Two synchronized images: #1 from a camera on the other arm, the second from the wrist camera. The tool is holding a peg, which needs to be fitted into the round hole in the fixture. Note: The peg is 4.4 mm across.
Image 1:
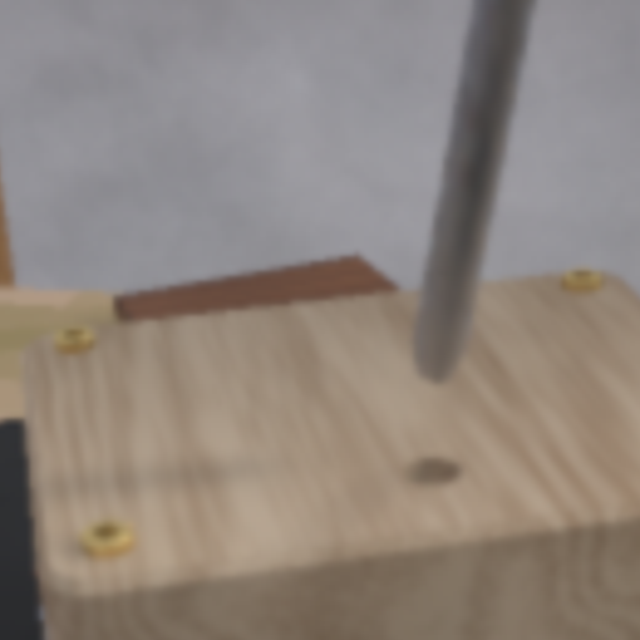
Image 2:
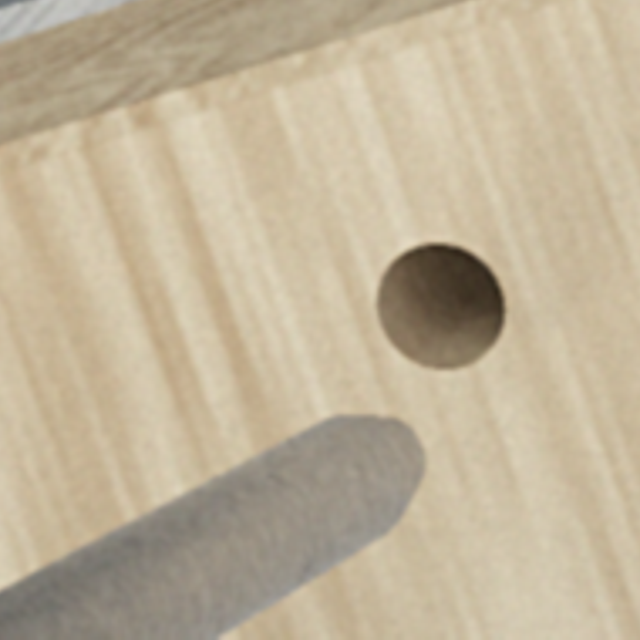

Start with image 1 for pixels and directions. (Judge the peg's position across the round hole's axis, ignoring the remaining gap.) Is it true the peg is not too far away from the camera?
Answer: No
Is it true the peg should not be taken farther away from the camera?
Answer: Yes
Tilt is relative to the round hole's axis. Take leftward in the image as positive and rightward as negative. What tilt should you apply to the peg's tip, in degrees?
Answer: -10°
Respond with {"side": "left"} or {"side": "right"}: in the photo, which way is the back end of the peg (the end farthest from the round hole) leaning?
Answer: {"side": "right"}
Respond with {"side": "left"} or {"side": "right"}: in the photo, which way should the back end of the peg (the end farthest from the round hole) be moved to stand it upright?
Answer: {"side": "left"}
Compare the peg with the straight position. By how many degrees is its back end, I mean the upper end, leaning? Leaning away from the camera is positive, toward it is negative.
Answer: -8°
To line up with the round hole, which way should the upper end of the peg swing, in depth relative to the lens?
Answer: Away from the lens
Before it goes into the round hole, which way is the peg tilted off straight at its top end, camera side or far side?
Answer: Camera side
